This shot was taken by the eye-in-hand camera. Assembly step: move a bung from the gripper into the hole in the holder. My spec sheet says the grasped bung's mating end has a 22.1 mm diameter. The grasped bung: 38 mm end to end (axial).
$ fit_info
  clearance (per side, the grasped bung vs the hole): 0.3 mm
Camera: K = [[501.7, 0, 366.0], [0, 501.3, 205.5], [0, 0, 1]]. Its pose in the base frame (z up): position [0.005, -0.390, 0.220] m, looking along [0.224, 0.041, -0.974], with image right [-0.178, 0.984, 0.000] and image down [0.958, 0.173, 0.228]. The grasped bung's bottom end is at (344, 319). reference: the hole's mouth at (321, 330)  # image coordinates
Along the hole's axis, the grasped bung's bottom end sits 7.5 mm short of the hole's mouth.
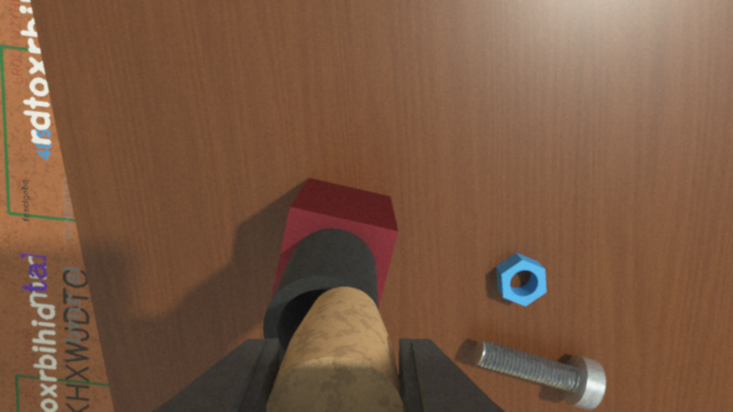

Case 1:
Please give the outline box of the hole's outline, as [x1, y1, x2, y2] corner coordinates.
[277, 289, 365, 369]
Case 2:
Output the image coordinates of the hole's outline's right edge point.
(364, 336)
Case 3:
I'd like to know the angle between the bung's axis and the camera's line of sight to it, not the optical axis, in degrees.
26°
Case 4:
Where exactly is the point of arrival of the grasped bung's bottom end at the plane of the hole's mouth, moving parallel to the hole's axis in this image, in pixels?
(345, 305)
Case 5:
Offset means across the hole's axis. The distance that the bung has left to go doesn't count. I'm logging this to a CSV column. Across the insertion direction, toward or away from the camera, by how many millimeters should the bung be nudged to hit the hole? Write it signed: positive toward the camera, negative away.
-7.7
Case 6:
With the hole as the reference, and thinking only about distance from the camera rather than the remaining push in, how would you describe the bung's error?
Closer to the camera than the target
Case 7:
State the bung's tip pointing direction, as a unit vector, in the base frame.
[0.00, 0.00, -1.00]
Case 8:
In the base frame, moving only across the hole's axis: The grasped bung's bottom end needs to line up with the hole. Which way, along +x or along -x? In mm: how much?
+x, 7.9 mm
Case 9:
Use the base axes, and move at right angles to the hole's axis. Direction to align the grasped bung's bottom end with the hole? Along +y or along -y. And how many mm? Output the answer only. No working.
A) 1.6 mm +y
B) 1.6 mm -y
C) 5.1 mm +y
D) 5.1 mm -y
D
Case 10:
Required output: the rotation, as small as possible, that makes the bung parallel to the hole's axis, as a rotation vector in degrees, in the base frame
[0, 0, 0]
